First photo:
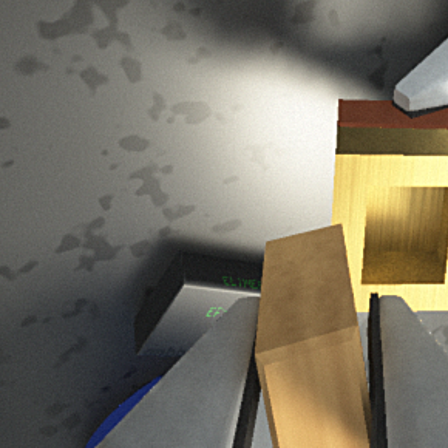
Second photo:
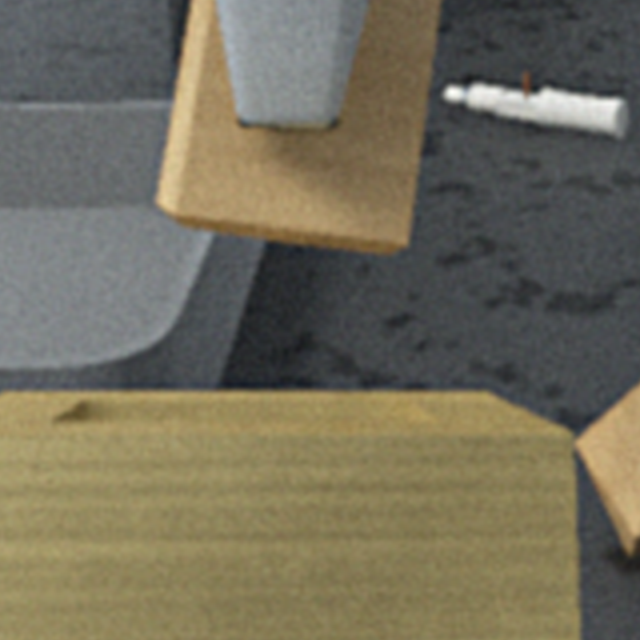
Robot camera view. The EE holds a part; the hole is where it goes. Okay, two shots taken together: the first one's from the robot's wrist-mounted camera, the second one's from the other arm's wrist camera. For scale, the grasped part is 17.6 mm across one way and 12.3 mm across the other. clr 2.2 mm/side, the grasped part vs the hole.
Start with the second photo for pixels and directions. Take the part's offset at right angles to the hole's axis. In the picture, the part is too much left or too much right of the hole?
Too much right
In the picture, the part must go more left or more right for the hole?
More left
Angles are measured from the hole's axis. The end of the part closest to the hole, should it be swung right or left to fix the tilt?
It should be swung right.
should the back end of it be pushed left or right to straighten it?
left
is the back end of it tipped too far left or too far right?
right
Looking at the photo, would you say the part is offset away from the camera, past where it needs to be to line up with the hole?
Yes
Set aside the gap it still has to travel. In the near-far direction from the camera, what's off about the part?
It's too far from the camera.
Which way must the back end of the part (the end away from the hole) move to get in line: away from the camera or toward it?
Away from the camera
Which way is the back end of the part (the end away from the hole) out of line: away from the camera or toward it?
Toward it
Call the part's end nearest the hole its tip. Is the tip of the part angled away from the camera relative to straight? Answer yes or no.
yes
